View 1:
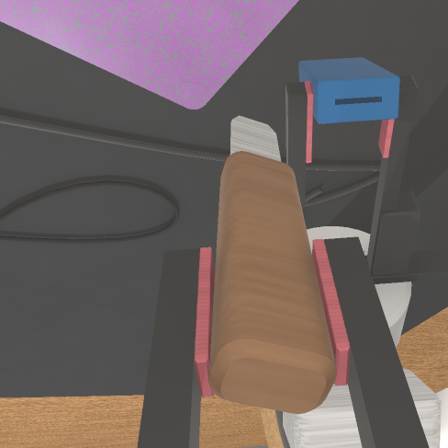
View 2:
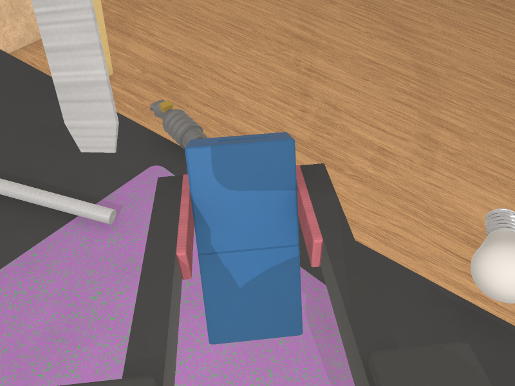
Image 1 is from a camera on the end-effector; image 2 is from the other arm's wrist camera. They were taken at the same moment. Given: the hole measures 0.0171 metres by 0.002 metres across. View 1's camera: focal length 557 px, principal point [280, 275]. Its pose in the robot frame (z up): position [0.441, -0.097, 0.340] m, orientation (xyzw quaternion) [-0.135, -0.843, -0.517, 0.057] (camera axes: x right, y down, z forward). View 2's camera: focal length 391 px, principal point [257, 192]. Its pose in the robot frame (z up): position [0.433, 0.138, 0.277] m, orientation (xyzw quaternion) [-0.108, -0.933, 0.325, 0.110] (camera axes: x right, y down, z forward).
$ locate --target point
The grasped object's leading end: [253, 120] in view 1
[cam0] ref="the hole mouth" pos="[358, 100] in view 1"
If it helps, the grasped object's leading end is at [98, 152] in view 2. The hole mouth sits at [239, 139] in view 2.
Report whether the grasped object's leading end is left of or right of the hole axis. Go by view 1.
Left
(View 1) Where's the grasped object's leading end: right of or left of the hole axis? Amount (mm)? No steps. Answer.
Left, 38.2 mm
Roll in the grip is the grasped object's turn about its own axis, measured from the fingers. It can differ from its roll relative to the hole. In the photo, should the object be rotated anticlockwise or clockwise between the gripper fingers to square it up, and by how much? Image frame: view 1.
It should be rotated 21° anticlockwise between the fingers.
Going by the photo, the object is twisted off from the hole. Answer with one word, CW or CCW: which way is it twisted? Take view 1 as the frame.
CW
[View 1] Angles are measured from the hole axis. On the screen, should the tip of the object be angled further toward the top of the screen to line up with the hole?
No
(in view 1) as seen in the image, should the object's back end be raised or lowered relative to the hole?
it should be raised.
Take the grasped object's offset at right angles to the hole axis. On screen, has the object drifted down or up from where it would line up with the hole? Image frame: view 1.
Down
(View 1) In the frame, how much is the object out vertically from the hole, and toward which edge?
6.5 mm, toward the bottom edge
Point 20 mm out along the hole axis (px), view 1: [370, 111]
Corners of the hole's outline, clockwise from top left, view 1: [335, 99], [381, 96], [381, 101], [335, 104]
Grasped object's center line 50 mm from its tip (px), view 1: [257, 176]
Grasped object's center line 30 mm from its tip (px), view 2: [69, 32]
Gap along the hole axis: 0.3 mm
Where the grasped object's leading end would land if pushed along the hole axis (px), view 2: [98, 153]
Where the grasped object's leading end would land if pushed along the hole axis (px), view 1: [253, 120]
